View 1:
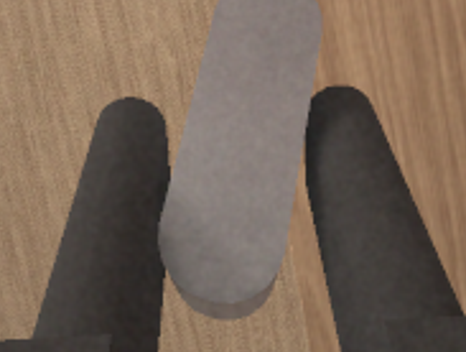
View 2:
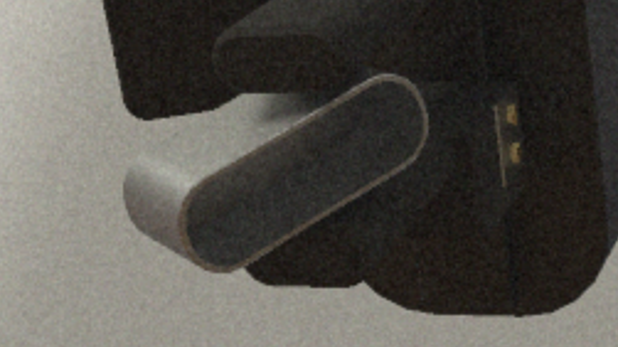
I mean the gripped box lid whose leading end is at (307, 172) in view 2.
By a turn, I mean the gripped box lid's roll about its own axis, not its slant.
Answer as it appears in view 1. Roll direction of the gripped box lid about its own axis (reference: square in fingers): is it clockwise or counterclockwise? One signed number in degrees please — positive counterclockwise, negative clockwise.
-16
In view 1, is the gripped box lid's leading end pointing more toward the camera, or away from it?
Away
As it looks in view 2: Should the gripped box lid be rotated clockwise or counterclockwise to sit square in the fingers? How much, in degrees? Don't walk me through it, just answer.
16° clockwise
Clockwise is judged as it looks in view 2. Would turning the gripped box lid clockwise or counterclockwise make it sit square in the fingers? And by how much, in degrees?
16° clockwise
